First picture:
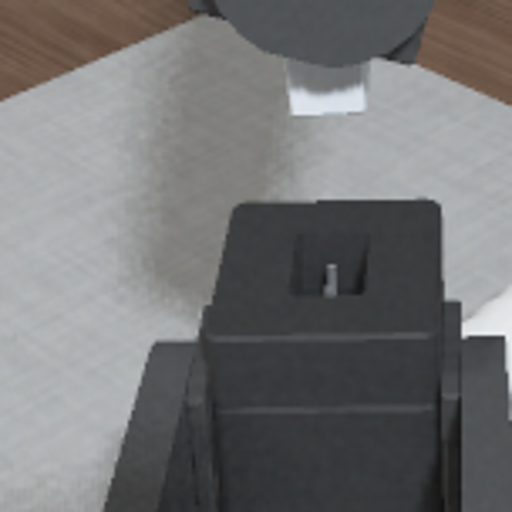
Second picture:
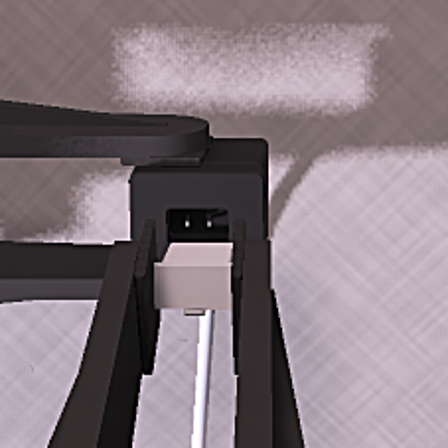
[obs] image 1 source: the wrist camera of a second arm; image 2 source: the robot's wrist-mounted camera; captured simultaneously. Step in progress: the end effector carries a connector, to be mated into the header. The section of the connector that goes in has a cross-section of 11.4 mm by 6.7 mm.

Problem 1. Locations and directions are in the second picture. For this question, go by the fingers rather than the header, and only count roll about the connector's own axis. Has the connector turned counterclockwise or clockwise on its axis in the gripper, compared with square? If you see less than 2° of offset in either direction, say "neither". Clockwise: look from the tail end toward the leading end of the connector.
neither
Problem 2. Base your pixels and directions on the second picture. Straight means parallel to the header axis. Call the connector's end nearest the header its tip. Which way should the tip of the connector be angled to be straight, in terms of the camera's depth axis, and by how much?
Toward the camera, 3°
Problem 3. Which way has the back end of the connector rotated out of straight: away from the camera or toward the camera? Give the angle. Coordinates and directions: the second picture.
Toward the camera, 3°
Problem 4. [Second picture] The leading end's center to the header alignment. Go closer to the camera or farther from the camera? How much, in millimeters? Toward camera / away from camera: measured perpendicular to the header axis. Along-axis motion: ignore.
Closer, 0.3 mm
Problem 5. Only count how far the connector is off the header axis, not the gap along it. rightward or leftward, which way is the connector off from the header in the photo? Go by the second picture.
rightward
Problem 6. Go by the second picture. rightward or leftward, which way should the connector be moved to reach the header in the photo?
leftward
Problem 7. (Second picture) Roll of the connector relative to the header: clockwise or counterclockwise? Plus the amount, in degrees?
0°
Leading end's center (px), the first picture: [332, 88]
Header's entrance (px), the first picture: [329, 263]
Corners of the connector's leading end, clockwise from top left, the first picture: [300, 64], [371, 59], [366, 114], [290, 119]
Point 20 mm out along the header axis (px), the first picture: [318, 67]
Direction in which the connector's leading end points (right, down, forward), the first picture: [0.08, 0.88, 0.48]
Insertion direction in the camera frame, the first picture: [0.02, 0.89, 0.46]
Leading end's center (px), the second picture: [202, 260]
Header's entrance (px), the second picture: [197, 226]
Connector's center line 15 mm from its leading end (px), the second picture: [194, 286]
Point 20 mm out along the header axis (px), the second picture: [187, 261]
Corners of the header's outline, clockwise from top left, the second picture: [165, 208], [228, 208], [228, 244], [166, 244]
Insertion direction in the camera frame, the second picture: [0.03, -0.23, 0.97]
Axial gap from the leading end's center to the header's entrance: 16.9 mm
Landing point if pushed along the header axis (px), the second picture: [209, 231]
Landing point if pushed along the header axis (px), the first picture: [341, 250]
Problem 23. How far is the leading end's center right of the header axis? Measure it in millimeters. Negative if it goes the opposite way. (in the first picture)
1.2
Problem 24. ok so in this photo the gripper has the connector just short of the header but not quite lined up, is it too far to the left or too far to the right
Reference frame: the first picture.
too far to the right
